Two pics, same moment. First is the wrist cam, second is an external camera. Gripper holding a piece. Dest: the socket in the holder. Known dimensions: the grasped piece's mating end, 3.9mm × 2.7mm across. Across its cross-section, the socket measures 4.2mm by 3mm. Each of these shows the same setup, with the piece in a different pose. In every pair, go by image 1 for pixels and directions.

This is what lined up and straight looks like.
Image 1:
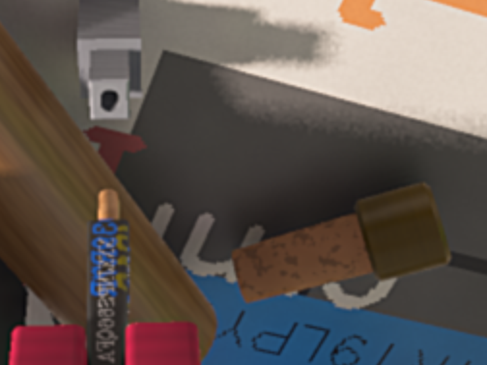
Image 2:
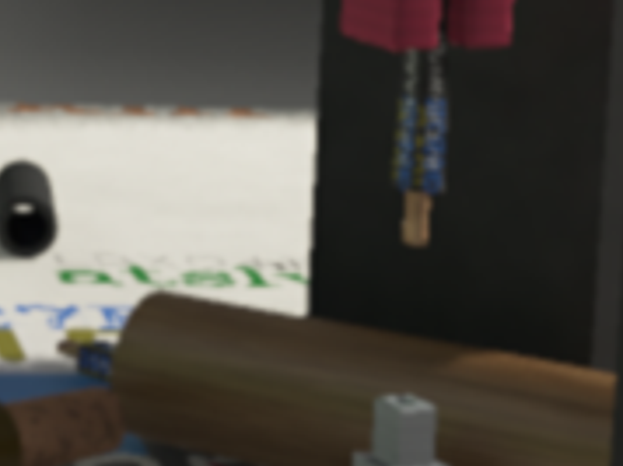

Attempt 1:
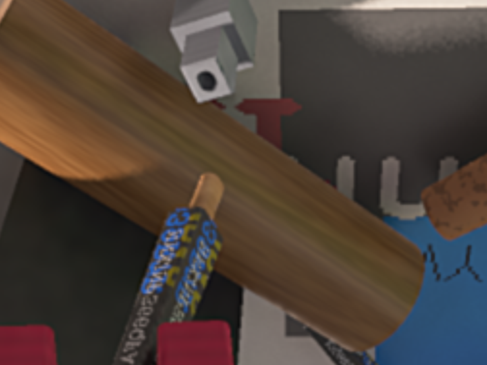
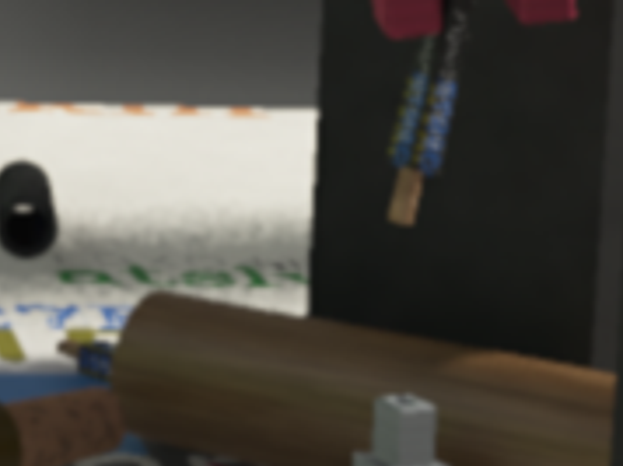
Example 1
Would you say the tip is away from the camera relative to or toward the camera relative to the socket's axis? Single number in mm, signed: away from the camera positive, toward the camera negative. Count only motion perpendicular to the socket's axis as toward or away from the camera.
-4
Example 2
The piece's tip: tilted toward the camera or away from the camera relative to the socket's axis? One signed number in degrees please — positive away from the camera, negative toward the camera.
-5
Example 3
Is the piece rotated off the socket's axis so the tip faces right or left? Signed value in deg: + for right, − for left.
10
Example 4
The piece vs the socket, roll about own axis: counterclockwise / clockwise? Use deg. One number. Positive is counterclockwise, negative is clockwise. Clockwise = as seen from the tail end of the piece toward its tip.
4
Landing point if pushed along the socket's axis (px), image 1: (227, 60)

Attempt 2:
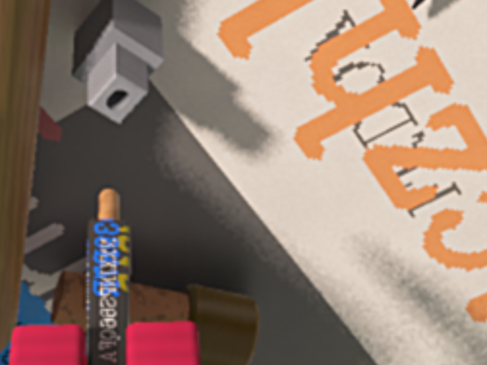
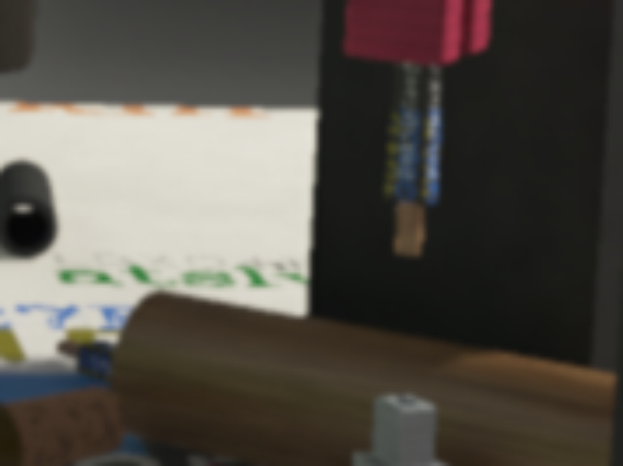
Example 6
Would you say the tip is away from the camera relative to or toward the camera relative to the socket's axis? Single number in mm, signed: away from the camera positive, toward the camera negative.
2
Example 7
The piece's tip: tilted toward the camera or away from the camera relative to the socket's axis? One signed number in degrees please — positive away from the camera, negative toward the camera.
0
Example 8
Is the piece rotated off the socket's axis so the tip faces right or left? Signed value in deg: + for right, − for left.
0
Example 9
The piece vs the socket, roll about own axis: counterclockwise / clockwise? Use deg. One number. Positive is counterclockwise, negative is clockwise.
33
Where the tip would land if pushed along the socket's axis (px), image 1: (109, 108)

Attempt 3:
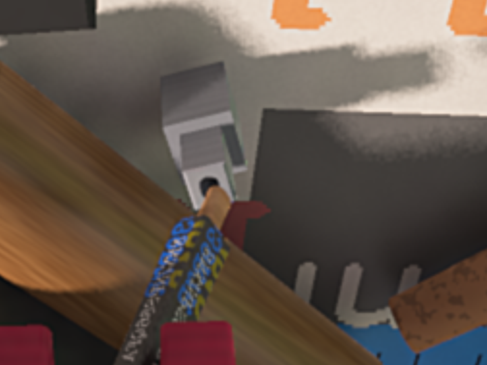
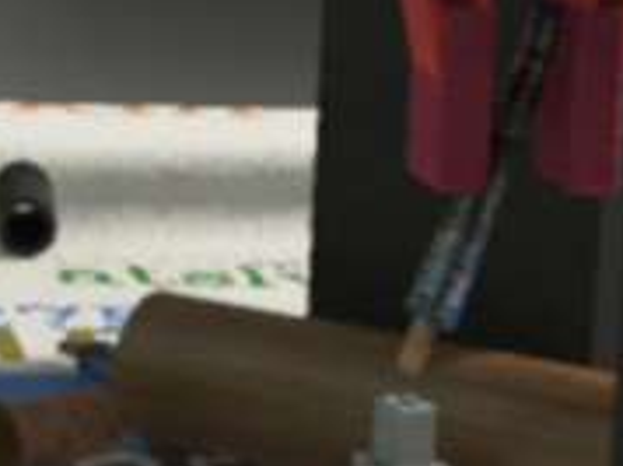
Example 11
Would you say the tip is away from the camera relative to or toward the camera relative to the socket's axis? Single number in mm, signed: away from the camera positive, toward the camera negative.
-3
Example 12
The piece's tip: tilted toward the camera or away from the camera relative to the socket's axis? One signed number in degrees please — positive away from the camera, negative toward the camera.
-1
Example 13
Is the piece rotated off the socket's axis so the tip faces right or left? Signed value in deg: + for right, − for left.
21
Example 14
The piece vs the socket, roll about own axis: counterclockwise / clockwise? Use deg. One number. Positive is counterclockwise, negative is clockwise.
17
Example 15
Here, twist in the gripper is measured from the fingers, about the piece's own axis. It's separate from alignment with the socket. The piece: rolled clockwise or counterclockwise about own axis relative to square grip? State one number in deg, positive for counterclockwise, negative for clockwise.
33
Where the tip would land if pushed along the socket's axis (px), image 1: (217, 171)
